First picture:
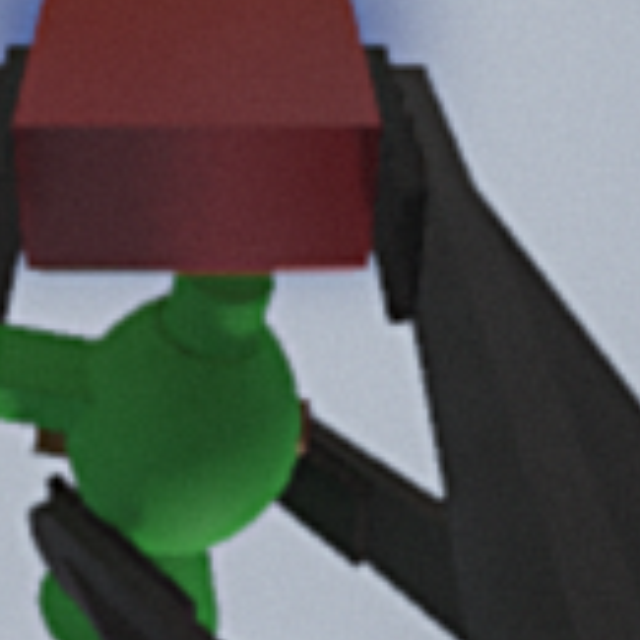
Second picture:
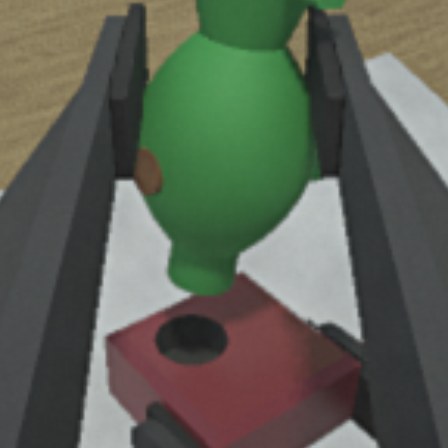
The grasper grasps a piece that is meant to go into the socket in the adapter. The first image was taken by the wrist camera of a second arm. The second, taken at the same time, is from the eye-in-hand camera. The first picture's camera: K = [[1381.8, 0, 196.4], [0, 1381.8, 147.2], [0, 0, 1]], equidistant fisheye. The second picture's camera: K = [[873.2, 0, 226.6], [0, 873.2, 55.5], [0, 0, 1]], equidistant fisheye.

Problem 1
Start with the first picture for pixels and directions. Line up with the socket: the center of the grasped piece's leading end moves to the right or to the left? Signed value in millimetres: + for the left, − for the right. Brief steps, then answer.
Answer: Tip at (227, 270), socket at (243, 166)
Gap along the axis ≈ 12.5 mm
Pushed straight in, it lands at (228, 167)
Its miss has a component of 14.6 px to the left
Scale that way ≈ 10.29 px/mm
Offset = 14.6 / 10.29 = 1.4 mm
Answer: -1.4

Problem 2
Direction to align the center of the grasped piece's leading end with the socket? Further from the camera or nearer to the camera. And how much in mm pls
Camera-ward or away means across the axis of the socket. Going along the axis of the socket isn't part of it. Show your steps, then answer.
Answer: The first picture: tip at (227, 270), socket at (243, 166)
The second picture: tip at (199, 278), socket at (191, 339)
Let g be the gap along the axis, d the offset away from the first picture's camera, and s the offset to the right in the first picture
s ≈ -1.4 mm
In the first picture it looks 10.7 mm out along the axis: 0.85 g - 0.53 d = 10.7
In the second picture it looks 9.4 mm out along the axis: 0.71 g + 0.55 d - 0.44 s = 9.4
Solving: g = 12.5 mm, d = -0.2 mm
Answer: 0.2 mm further
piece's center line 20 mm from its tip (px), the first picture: (187, 408)
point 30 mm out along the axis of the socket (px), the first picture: (238, 398)
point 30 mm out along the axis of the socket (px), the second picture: (192, 187)
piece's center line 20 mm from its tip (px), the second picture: (221, 160)
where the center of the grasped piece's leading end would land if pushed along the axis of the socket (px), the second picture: (199, 336)

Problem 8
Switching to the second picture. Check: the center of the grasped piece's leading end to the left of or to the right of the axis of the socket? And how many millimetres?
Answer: 1.2 mm right

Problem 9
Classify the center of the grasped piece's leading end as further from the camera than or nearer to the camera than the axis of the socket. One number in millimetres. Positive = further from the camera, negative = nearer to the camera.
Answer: 0.7
